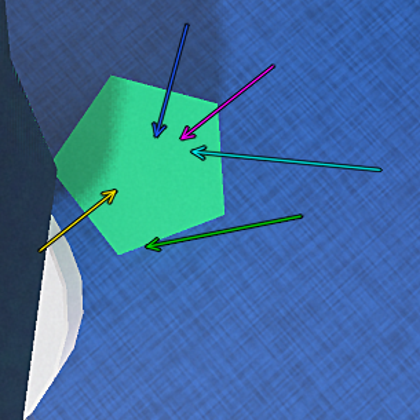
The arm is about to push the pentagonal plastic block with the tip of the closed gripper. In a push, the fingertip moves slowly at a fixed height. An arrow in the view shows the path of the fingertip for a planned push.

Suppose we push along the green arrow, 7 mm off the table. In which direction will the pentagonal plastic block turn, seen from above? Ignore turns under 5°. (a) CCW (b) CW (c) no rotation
b
